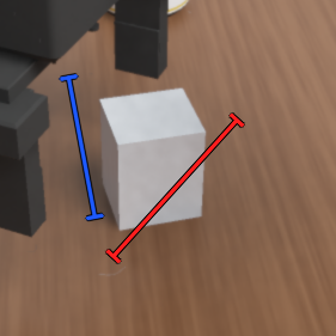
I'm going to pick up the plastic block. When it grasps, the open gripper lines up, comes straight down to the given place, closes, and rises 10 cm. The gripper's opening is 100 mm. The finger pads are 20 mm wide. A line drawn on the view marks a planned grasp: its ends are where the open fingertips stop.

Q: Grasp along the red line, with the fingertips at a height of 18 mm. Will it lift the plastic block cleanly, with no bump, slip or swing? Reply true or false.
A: false
